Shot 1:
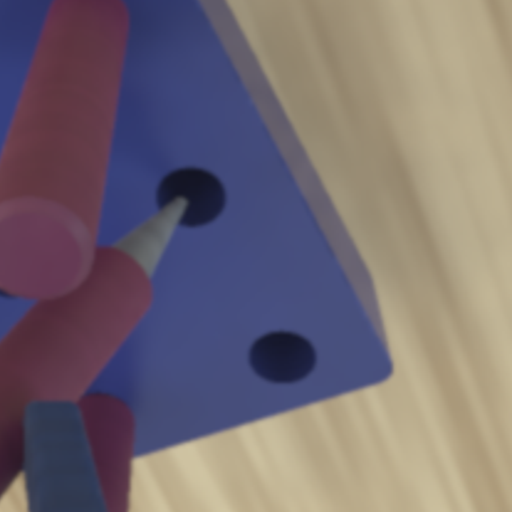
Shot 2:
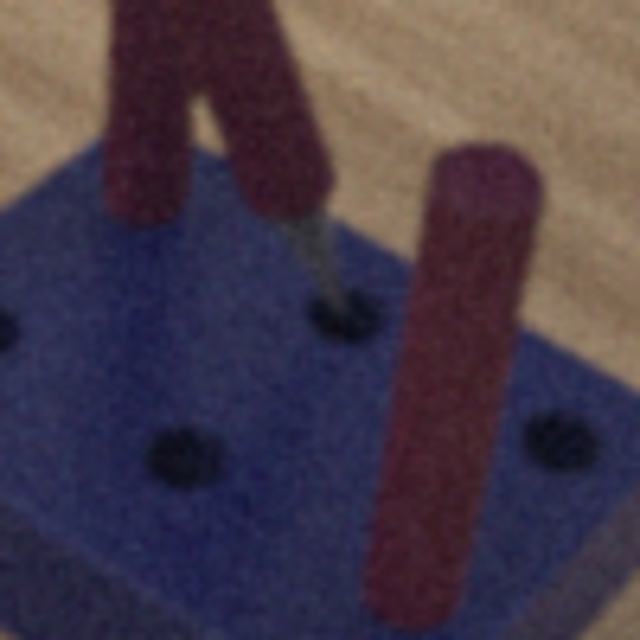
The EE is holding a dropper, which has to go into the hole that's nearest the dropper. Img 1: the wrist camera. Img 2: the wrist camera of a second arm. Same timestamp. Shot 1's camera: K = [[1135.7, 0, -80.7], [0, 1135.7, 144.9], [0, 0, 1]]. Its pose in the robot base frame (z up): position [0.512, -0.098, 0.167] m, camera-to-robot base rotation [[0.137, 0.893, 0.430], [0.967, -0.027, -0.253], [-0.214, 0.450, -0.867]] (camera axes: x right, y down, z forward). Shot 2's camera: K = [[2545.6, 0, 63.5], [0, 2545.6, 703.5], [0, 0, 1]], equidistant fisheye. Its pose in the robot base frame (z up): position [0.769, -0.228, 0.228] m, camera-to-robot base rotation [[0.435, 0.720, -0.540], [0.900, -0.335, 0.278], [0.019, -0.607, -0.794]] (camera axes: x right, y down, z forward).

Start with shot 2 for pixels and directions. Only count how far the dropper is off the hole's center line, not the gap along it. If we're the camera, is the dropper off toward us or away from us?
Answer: toward us
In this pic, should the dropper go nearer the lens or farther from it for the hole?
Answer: Farther
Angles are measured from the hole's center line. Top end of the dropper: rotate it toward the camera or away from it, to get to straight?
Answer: Away
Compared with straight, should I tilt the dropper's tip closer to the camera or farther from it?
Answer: Closer to the camera.
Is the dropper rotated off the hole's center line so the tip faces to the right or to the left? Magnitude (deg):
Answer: 18 deg right
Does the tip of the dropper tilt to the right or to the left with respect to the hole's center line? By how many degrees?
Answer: 18 deg right
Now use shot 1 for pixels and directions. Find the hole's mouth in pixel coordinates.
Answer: x=190, y=197
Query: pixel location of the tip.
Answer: x=181, y=202
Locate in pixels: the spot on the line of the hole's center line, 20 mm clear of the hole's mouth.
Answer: x=189, y=275
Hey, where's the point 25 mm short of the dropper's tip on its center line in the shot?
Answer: x=105, y=291
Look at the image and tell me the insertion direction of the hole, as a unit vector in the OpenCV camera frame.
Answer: [0.21, -0.45, 0.87]
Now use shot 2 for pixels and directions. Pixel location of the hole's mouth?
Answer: x=346, y=316
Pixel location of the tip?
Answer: x=337, y=308
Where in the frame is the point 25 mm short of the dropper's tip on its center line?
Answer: x=285, y=171
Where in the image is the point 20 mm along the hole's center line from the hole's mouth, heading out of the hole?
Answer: x=364, y=187
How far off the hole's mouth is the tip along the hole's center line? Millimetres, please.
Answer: 1.6 mm
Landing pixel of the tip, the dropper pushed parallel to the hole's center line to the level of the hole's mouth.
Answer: x=336, y=318
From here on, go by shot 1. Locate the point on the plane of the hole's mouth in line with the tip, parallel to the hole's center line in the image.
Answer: x=181, y=196
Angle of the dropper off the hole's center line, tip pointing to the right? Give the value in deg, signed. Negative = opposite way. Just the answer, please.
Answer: 21
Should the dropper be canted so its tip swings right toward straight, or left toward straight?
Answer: Left
